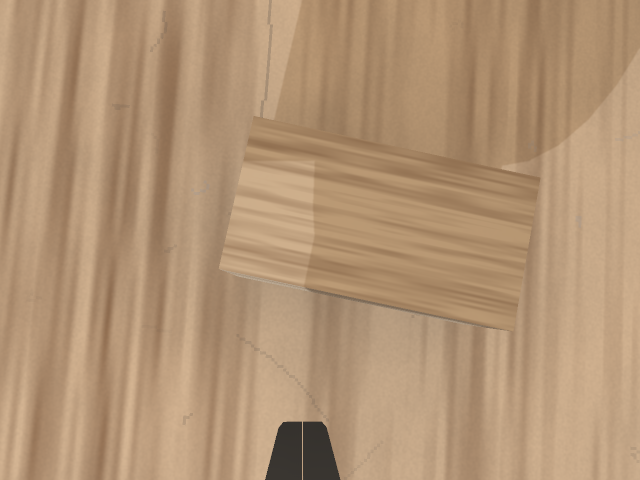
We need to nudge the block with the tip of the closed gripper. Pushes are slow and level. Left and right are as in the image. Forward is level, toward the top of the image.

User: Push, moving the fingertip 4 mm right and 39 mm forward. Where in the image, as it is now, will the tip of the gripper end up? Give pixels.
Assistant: (324, 225)

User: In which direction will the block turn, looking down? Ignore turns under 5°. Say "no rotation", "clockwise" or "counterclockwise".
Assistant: clockwise

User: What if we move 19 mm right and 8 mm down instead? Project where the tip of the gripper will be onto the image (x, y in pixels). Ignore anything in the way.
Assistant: (392, 418)
